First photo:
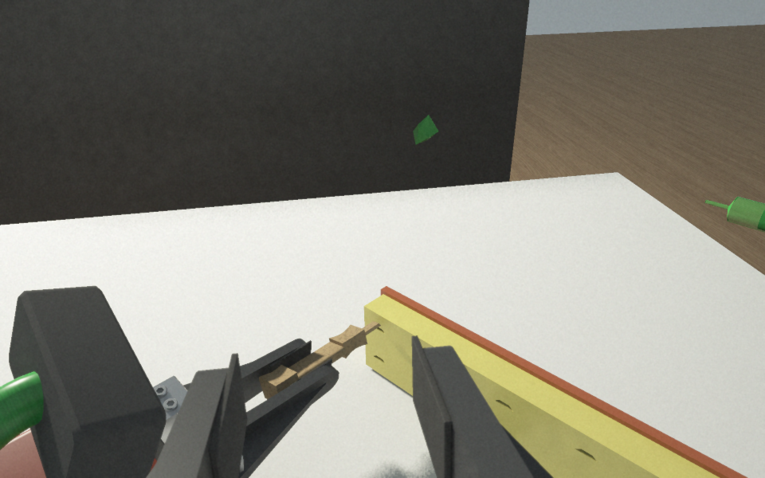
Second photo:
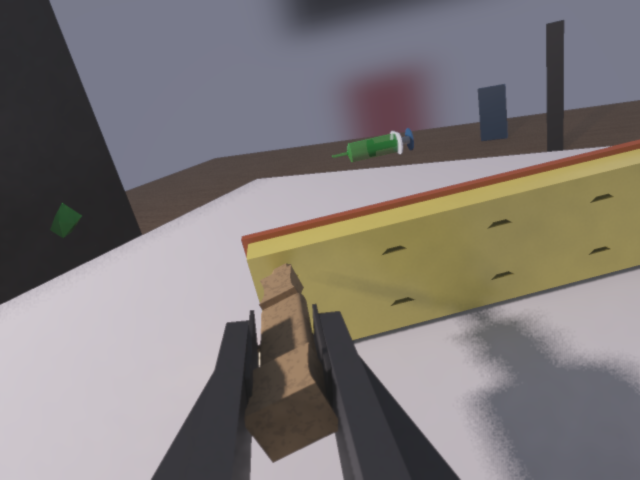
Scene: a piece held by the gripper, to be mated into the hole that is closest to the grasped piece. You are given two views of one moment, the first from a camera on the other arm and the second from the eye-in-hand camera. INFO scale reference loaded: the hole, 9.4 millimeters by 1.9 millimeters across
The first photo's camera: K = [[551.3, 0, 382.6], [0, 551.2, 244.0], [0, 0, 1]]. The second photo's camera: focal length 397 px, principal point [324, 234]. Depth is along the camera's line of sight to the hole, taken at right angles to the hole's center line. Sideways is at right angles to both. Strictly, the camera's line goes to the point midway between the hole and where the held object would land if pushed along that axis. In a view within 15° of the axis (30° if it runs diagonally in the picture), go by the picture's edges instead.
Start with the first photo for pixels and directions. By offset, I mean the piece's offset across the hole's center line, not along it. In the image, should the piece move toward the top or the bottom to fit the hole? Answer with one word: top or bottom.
bottom
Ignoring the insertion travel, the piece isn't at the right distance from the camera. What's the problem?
It's too close to the camera.
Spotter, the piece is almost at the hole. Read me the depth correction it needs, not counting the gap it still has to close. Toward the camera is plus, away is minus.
-3 mm
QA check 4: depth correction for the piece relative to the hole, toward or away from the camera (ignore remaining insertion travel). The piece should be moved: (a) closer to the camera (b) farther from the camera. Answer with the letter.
b
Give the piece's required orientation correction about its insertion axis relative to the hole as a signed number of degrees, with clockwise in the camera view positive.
14°
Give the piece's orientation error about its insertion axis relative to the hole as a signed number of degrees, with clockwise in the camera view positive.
-14°
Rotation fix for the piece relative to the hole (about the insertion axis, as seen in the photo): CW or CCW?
CW
